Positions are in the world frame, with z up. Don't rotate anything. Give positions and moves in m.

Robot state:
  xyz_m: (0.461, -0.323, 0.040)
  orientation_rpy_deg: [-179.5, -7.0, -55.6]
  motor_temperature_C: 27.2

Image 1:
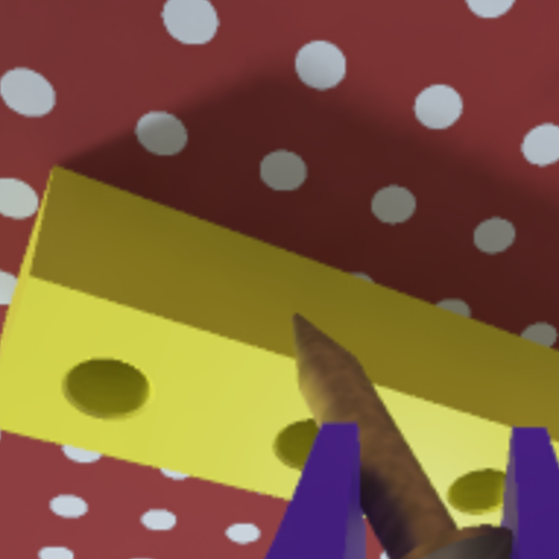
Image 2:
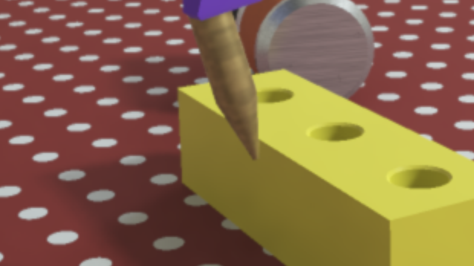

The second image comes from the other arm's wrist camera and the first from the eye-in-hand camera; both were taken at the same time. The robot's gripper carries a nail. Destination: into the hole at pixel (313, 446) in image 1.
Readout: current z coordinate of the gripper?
0.040
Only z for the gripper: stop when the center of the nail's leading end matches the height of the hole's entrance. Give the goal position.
(0.461, -0.323, 0.038)
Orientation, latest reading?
[-179.5, -7.0, -55.6]
